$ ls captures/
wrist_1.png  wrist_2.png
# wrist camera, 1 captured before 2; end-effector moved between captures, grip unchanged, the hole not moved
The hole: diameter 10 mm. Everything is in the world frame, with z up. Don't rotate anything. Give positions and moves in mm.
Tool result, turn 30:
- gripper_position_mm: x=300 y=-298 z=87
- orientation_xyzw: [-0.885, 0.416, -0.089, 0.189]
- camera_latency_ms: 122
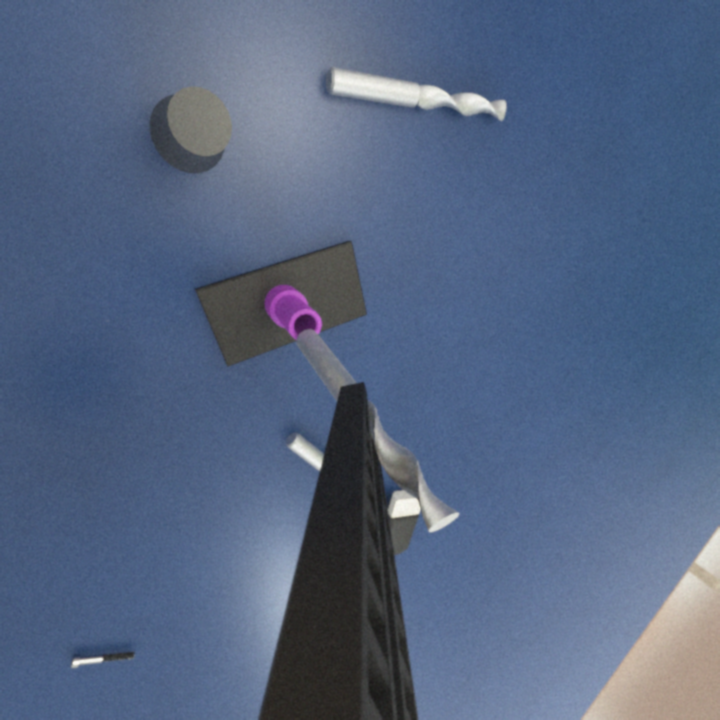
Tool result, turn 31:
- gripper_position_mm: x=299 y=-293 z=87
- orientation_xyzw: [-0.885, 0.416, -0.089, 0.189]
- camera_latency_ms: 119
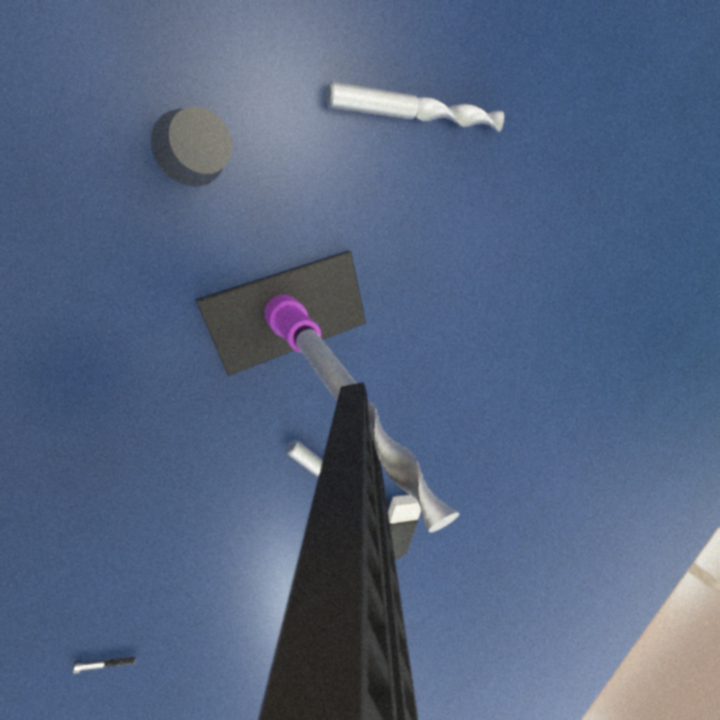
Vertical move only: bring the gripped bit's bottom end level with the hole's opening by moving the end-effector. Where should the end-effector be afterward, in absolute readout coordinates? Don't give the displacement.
x=299 y=-293 z=85

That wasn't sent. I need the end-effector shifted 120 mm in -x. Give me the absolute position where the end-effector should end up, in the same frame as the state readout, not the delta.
x=179 y=-293 z=87

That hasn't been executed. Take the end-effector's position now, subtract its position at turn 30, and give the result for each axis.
x=-1 y=5 z=0
